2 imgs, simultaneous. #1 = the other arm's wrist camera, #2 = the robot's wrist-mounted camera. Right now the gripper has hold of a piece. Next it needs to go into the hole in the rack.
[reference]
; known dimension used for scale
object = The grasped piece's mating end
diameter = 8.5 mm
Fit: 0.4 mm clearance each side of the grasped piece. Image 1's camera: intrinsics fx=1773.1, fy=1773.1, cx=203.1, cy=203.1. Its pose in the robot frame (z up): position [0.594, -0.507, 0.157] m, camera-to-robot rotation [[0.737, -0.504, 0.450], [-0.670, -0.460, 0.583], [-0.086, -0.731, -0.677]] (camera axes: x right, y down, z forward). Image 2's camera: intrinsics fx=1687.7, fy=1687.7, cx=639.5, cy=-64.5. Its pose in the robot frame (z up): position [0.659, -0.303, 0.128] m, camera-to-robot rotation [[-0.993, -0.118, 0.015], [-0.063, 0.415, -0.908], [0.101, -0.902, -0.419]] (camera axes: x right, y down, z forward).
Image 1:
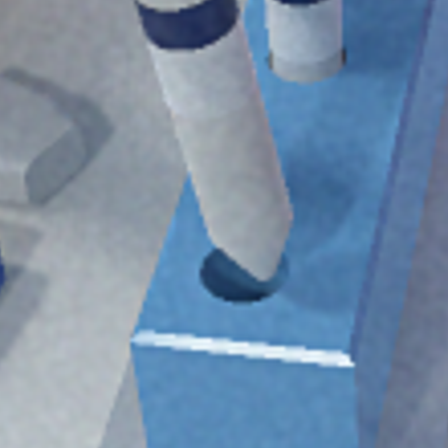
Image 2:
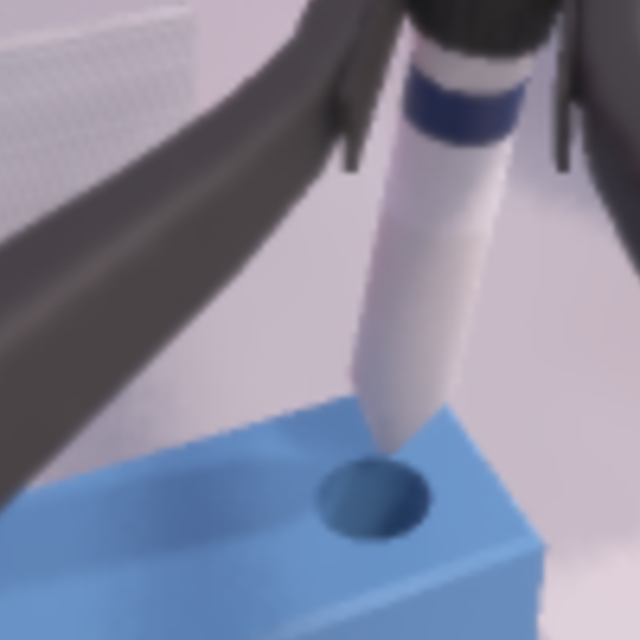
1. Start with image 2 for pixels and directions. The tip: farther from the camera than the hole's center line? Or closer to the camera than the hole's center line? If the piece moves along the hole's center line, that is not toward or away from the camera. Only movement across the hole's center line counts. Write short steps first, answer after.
Image 2: tip at (388, 444), hole at (373, 498)
Image 1: tip at (264, 272), hole at (244, 270)
Let g be the gap along the axis, d the offset away from image 2's camera, and s the offset to the right in image 2
s ≈ 1.0 mm
In image 2 it looks 4.2 mm out along the axis: 0.72 g + 0.69 d = 4.2
In image 1 it looks -0.4 mm out along the axis: 0.71 g - 0.46 d - 0.53 s = -0.4
Solving: g = 2.5 mm, d = 3.5 mm
Answer: farther
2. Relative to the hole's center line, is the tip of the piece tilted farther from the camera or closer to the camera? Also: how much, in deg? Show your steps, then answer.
If it were straight, the piece would be seen about 48° from end-on
It's seen about 44° from end-on
Its top leans 48 - 44 = 4° closer to the camera, so its tip points farther from the camera
Answer: farther, 4°
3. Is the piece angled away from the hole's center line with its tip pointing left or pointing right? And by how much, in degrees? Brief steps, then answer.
Tip at (388, 444)
30 mm back along its center line: (450, 153)
If it were straight, that would be at (403, 132)
The difference has a component of 46.8 px right
At about 13.58 px/mm, that's 46.8 / 13.58 = 3.4 mm
Its top leans asin(3.4 / 30) = 7° that way, so its tip points left
Answer: left, 7°
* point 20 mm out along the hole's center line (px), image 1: (229, 123)
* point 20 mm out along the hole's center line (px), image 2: (383, 297)
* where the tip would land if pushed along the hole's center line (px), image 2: (387, 467)
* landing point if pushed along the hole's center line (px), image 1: (266, 289)
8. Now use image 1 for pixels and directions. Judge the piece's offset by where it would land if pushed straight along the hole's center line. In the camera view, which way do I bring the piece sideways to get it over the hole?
To the left
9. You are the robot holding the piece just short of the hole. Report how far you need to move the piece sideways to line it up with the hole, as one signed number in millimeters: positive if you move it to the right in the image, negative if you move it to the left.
-2.0 mm
